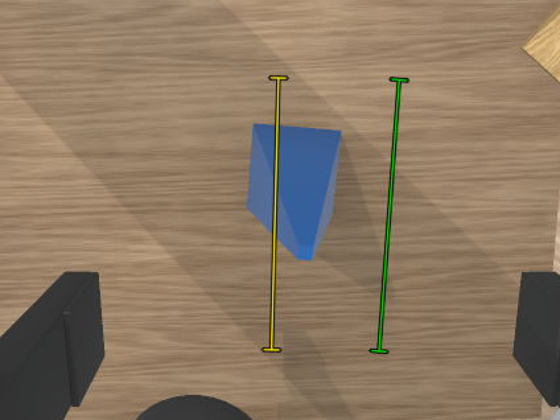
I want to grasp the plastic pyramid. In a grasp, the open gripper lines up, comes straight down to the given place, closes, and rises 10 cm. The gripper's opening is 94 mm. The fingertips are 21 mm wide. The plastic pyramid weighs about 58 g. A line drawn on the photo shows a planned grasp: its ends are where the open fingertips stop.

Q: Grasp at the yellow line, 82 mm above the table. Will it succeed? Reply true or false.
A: true
